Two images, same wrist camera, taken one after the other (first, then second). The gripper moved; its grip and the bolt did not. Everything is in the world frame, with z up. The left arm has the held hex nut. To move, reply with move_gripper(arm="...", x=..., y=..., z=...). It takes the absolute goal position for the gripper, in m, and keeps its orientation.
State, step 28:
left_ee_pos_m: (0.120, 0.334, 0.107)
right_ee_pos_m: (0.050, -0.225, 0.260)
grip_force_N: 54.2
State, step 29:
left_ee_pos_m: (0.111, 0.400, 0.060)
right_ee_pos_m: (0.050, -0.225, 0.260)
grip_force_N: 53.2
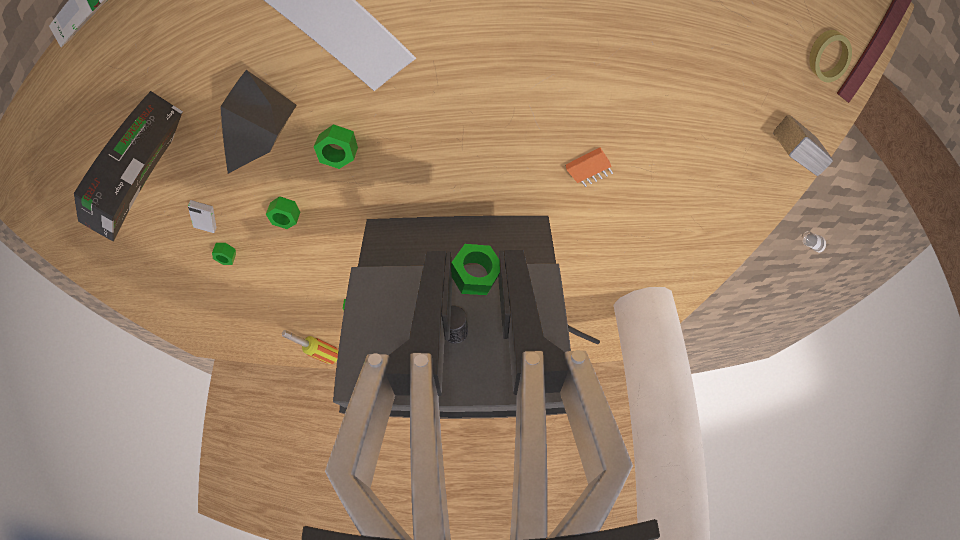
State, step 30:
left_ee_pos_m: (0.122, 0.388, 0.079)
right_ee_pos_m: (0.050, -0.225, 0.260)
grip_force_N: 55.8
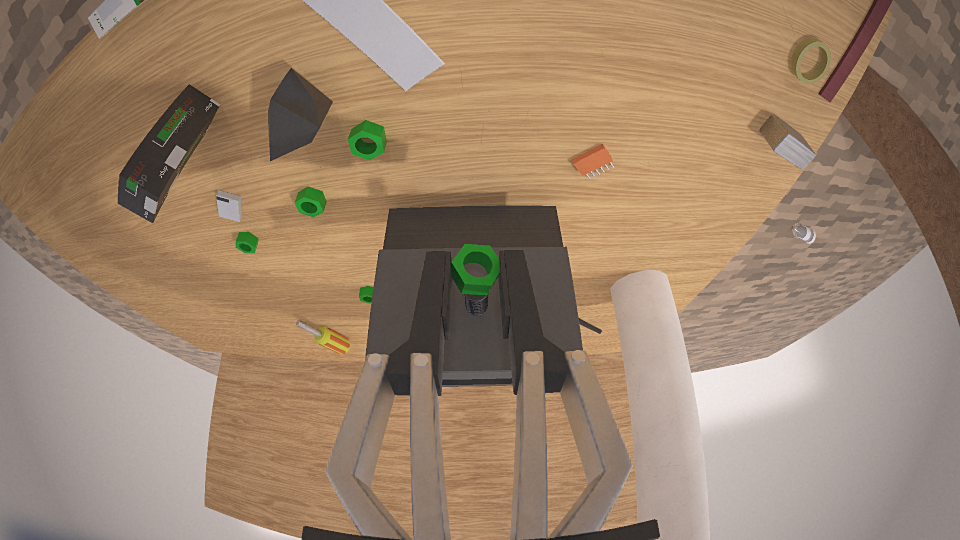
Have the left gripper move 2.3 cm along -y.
move_gripper(arm="left", x=0.122, y=0.365, z=0.079)
